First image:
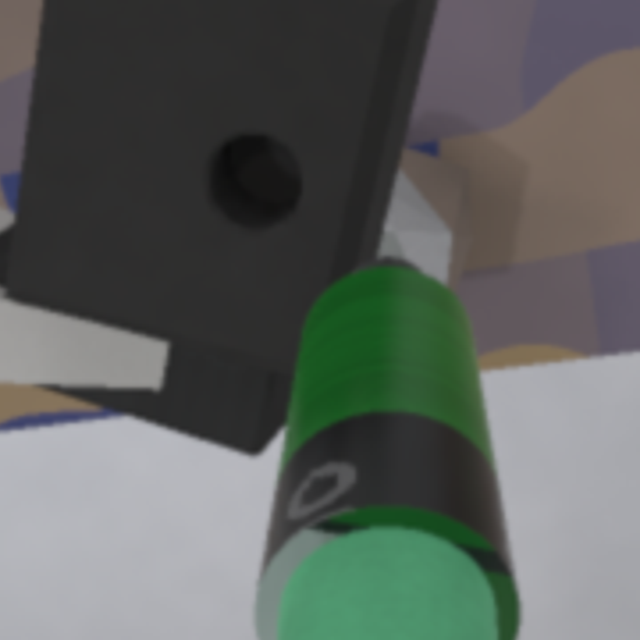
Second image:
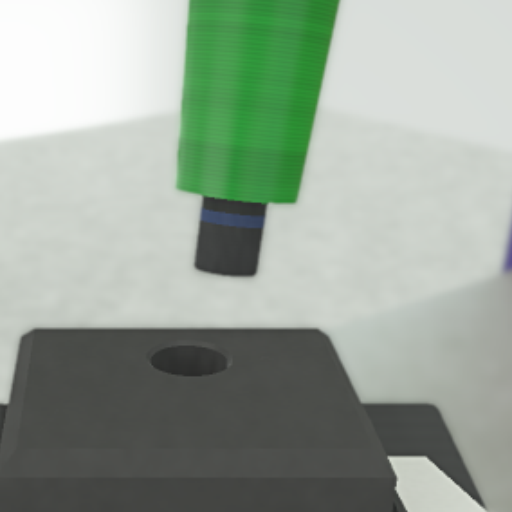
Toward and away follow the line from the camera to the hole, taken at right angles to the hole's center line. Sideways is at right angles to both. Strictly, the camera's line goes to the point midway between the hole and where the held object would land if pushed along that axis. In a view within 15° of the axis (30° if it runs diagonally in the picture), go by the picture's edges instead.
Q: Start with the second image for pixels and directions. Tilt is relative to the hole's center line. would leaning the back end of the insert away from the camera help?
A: no
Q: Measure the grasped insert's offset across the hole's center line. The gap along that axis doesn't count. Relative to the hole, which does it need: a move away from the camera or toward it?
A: toward
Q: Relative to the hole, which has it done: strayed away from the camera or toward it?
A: away
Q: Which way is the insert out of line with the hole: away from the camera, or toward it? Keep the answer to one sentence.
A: It is out of line away from the camera.
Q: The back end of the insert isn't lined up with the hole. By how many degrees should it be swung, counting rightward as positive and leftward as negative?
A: -5°
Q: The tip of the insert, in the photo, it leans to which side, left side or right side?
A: left
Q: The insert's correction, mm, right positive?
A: -3 mm
